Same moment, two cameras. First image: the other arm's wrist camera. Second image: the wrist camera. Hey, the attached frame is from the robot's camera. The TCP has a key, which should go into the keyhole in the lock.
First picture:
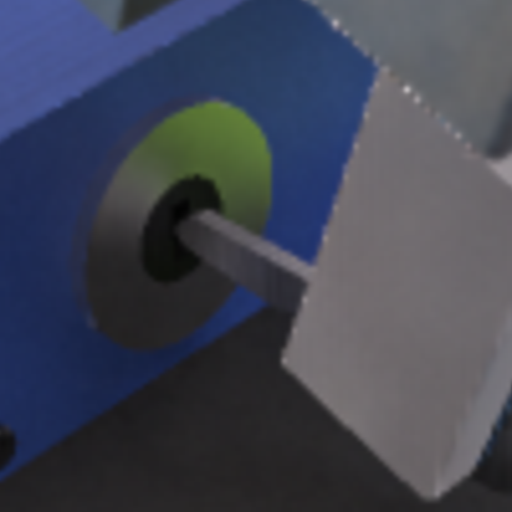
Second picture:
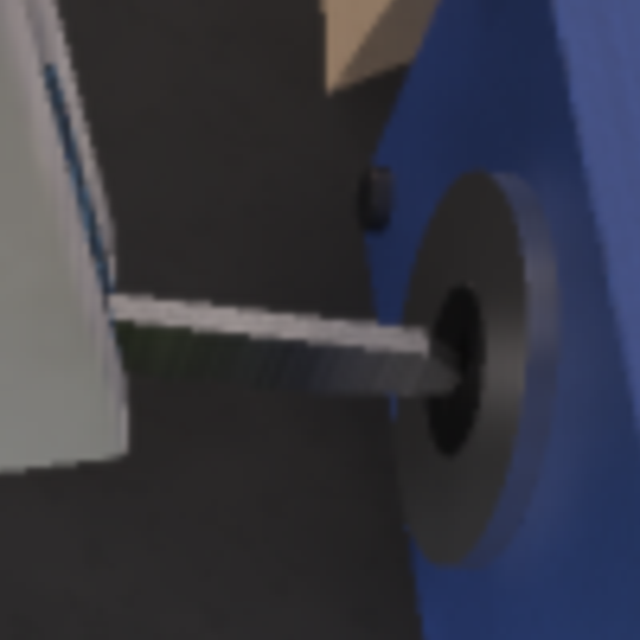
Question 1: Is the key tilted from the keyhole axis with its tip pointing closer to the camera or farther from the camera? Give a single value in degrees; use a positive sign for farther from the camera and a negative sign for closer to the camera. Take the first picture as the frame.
0
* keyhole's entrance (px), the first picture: (181,229)
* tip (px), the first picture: (184,227)
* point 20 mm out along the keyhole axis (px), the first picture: (317,304)
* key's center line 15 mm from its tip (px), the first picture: (285,283)
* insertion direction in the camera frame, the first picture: [-0.73, -0.49, 0.48]
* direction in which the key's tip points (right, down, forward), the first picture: [-0.72, -0.49, 0.49]
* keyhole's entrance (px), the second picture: (455,371)
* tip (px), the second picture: (454,373)
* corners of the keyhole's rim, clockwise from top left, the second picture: (467,325), (473,357), (442,416), (437,384)
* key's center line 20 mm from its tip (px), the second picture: (176,343)
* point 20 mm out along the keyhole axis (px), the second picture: (178,343)
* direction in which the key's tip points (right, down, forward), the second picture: [0.93, 0.03, 0.37]
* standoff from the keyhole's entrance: 0.2 mm
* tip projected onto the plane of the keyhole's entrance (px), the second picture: (456,373)
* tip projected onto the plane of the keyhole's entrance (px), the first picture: (183,226)
